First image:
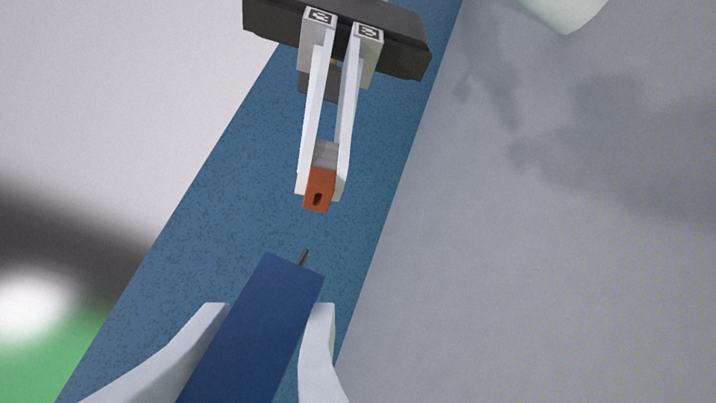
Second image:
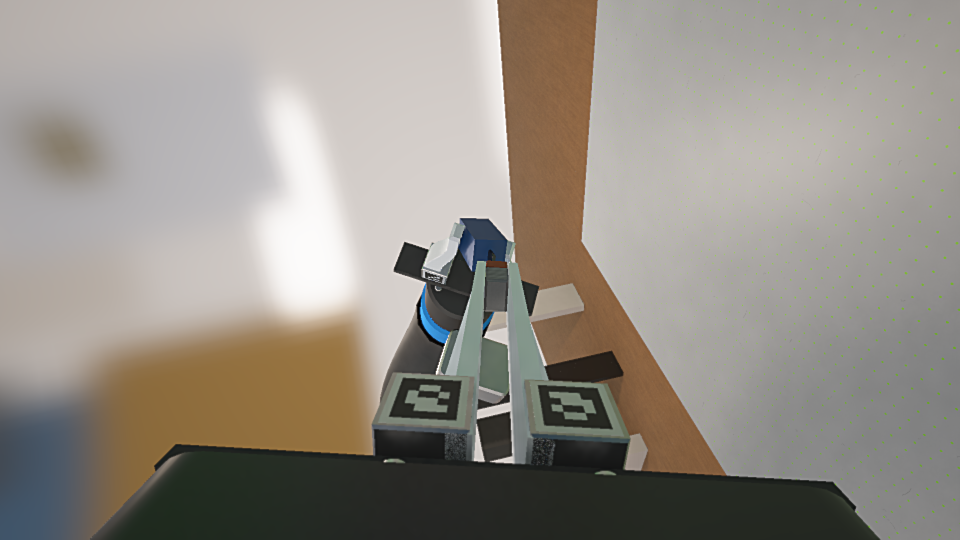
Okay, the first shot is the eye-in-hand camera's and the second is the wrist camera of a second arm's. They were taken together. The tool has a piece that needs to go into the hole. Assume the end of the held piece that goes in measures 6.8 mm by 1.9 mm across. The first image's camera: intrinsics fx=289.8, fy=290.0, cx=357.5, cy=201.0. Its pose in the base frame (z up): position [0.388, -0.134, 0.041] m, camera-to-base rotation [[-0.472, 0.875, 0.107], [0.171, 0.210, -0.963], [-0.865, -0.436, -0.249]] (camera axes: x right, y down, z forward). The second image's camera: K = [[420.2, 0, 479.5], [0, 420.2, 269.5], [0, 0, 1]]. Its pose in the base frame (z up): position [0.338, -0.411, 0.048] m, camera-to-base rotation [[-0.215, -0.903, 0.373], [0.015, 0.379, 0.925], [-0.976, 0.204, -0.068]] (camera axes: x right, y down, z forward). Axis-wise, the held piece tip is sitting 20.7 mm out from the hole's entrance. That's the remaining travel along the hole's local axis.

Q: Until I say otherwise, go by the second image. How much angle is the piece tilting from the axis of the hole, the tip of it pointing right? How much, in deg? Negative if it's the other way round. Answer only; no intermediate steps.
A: 16
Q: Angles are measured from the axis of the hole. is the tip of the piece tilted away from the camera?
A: yes
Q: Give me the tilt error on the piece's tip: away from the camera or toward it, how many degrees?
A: Away from the camera, 6°
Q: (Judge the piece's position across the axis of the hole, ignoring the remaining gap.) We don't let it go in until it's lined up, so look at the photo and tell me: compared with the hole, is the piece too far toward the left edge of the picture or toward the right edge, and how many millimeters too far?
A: Toward the left edge, 1.3 mm
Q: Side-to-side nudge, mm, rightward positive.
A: 1.3 mm
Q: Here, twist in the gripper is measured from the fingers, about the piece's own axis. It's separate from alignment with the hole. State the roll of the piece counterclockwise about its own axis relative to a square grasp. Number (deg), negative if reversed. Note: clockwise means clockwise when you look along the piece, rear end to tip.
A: -13
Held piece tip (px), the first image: [305, 252]
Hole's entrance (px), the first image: [317, 199]
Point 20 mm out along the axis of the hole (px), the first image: [310, 251]
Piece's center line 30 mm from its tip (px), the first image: [252, 357]
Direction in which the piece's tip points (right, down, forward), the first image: [0.33, -0.75, 0.58]
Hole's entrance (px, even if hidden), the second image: [496, 275]
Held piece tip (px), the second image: [493, 261]
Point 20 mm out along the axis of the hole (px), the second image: [496, 261]
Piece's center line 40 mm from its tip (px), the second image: [474, 234]
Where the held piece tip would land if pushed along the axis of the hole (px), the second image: [493, 275]
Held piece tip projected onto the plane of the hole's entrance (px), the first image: [314, 199]
